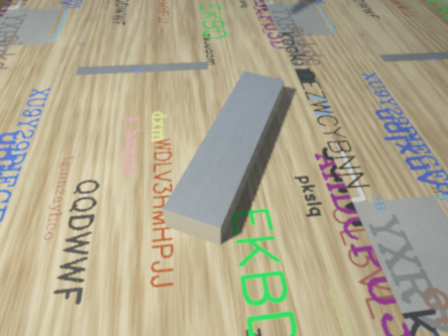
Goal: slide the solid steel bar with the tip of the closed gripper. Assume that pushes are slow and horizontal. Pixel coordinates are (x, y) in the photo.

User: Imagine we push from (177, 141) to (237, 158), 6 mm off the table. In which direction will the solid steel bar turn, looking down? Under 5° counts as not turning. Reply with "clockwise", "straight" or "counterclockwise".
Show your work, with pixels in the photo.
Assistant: In the photo, it goes mostly right.
The center of mass is at (234, 142).
The push's line passes below the center of mass.
Pushing right, below the center of mass, turns it counterclockwise.
Answer: counterclockwise
